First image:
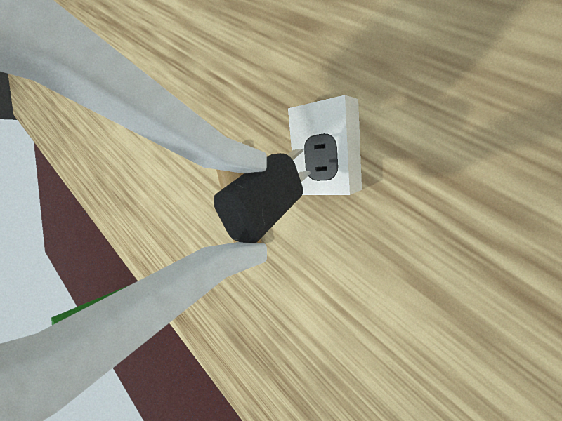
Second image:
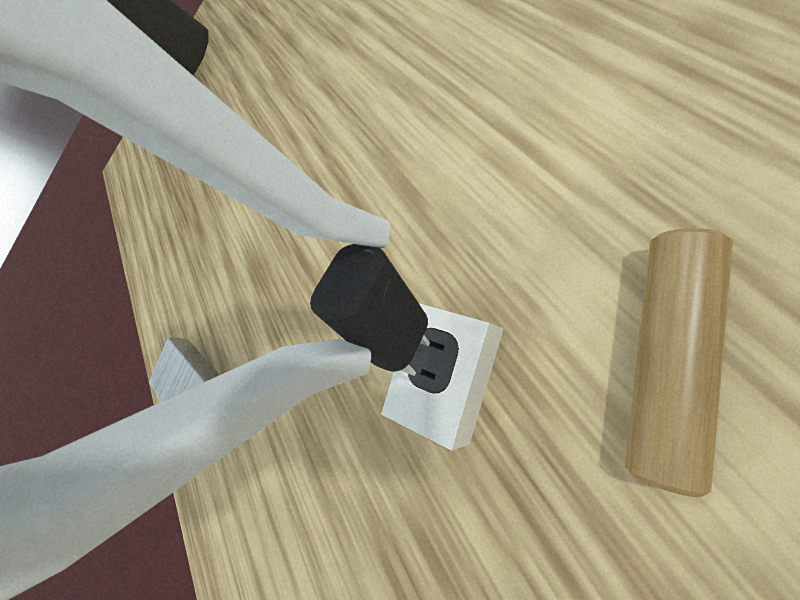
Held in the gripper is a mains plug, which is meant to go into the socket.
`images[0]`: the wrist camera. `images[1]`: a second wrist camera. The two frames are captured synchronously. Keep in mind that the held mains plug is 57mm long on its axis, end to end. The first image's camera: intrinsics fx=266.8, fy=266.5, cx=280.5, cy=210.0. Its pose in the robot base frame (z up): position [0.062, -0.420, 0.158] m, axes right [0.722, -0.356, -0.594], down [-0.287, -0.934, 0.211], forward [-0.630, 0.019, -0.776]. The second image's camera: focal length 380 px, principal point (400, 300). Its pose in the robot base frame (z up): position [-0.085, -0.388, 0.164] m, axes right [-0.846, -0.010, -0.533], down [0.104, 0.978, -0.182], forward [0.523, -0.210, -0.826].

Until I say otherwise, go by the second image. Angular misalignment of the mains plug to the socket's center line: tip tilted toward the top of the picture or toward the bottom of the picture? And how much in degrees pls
20 deg down
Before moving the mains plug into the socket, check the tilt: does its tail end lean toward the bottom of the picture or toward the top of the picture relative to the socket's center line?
up
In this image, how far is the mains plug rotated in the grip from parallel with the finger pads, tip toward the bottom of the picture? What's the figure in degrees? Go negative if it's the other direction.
+32
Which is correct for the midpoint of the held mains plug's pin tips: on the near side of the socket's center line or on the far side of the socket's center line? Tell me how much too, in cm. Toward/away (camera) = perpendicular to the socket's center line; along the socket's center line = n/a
0.18 cm to the near side
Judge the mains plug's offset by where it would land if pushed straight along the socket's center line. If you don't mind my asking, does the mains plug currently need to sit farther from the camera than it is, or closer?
farther
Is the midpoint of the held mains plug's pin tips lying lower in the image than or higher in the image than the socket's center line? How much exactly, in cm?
0.04 cm higher
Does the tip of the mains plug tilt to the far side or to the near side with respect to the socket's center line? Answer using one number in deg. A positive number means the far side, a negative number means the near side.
+6
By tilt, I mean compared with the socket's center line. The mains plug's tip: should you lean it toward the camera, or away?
toward
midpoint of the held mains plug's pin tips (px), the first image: (302, 161)
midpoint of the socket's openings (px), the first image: (320, 157)
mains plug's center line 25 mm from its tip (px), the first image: (276, 183)
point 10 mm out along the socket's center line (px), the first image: (311, 158)
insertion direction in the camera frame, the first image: [0.59, -0.21, 0.78]
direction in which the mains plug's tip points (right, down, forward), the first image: [0.54, -0.54, 0.64]
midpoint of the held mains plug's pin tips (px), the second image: (415, 357)
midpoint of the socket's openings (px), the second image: (432, 359)
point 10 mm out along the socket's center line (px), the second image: (420, 358)
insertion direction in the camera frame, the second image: [0.53, 0.18, 0.83]
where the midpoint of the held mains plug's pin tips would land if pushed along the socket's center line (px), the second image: (436, 359)
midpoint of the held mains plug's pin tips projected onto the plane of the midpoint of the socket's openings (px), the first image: (317, 159)
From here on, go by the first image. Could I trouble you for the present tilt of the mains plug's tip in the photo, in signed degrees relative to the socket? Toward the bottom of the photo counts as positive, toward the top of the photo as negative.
-21°
